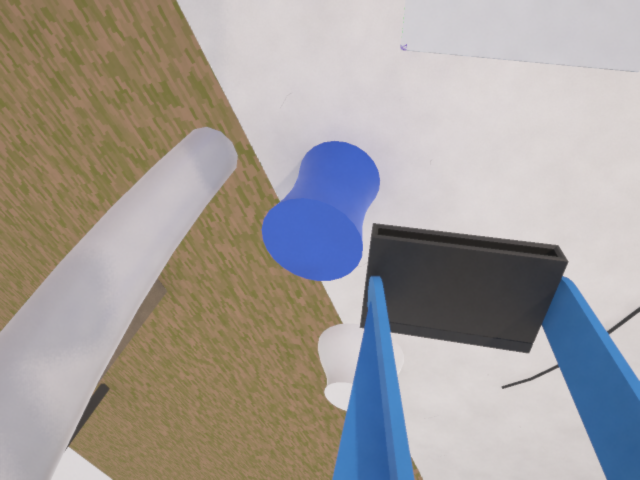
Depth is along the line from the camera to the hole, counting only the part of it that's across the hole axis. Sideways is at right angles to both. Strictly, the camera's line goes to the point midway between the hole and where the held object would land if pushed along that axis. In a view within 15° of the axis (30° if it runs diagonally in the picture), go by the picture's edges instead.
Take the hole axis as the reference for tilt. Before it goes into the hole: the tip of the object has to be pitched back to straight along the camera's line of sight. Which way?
Toward the lens
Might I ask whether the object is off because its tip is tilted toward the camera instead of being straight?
No
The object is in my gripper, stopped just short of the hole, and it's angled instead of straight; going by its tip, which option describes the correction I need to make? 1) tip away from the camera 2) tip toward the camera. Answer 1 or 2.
2
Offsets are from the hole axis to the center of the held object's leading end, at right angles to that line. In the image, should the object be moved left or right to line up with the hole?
Right
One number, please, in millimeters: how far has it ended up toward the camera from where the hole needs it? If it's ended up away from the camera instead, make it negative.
+3 mm
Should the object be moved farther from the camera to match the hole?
Yes
